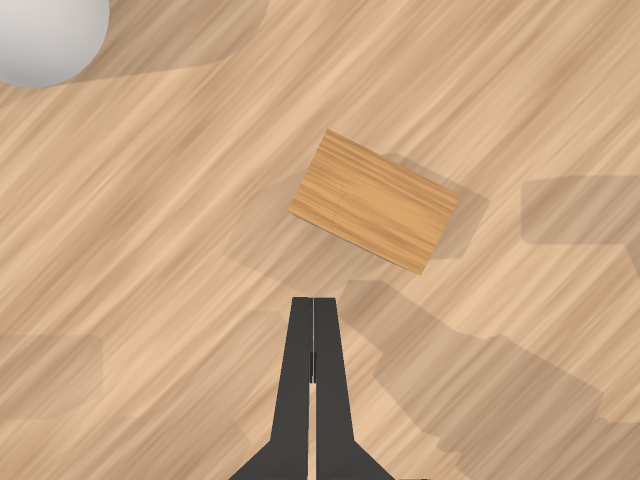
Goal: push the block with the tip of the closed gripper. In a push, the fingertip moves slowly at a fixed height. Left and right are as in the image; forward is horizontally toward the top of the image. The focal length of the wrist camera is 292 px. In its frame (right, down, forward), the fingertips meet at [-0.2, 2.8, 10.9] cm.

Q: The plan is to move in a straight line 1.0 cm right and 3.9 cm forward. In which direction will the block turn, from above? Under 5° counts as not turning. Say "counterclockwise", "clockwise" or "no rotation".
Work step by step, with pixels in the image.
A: The push goes from [313, 313] to [339, 210].
In the image, it goes mostly up.
The center of mass is at [363, 207].
The push's line passes left of the center of mass.
Pushing up, left of the center of mass, turns it clockwise.
Answer: clockwise

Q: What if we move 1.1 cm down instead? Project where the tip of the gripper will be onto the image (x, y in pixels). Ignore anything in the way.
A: [313, 306]
